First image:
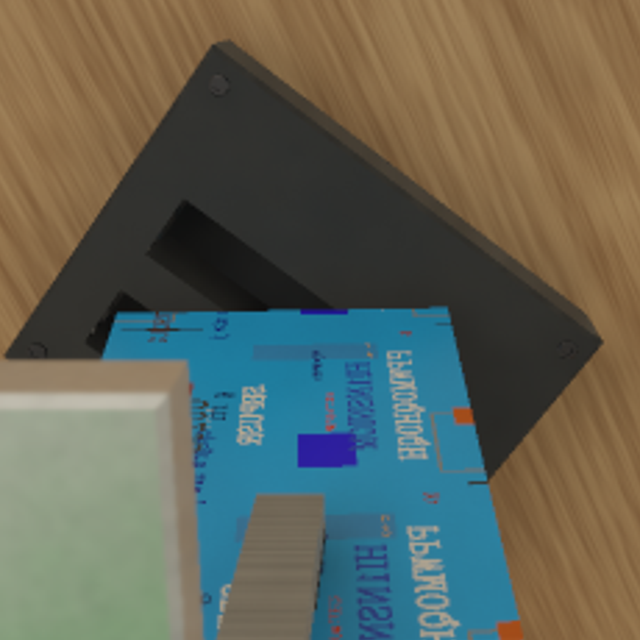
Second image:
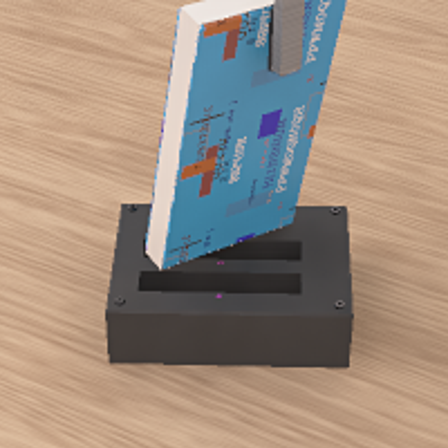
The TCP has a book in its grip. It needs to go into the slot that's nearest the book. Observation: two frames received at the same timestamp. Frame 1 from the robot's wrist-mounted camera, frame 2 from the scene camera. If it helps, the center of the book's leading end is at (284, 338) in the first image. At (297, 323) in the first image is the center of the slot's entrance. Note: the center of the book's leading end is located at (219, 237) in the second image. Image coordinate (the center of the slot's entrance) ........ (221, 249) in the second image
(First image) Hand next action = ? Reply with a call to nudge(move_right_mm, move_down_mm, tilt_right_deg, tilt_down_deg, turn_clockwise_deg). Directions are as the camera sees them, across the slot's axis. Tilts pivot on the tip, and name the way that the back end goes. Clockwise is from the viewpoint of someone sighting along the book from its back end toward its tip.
nudge(2.2, -1.5, -3, -10, 37)

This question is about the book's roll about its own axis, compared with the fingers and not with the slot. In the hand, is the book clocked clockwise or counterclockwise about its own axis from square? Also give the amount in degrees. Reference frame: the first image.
0°

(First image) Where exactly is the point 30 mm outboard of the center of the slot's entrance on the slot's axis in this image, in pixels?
(286, 361)

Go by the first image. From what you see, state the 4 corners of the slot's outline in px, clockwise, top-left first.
(183, 198), (445, 389), (404, 439), (145, 254)

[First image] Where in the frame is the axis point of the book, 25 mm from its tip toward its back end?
(282, 394)

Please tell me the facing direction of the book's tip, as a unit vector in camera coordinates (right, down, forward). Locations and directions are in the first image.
[-0.06, -0.50, 0.87]

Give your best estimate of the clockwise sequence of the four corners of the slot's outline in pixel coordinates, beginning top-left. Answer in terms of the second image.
(144, 238), (300, 241), (301, 260), (141, 258)

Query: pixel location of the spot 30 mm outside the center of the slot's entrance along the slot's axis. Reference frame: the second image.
(222, 187)

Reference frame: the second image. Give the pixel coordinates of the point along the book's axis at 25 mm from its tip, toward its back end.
(228, 189)

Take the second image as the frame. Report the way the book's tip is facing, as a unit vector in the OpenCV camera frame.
[-0.12, 0.60, 0.79]

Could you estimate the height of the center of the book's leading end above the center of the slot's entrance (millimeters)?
7.4

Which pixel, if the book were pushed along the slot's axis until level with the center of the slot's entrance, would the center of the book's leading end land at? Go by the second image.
(219, 252)

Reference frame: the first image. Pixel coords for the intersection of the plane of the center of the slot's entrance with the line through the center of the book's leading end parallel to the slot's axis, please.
(287, 330)

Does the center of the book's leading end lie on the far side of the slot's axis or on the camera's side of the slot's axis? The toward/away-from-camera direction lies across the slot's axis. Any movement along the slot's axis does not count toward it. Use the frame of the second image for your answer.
camera's side

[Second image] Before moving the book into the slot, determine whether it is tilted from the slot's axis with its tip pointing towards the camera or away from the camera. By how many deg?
6° away
